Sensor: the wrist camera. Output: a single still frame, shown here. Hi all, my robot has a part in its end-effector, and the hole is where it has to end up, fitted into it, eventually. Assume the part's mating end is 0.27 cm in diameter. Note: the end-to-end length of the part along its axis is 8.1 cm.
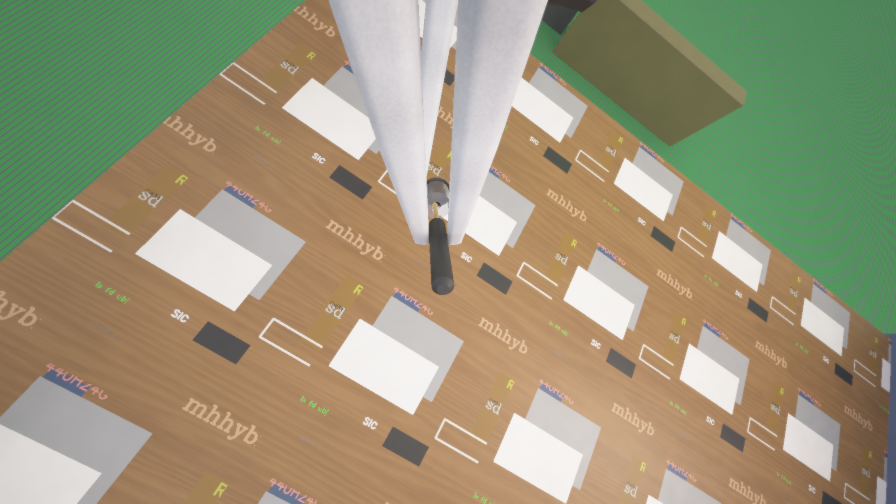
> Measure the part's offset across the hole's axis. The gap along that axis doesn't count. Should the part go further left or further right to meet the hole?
right
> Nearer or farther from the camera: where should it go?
farther
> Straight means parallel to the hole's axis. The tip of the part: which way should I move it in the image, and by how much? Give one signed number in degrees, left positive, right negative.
-2°
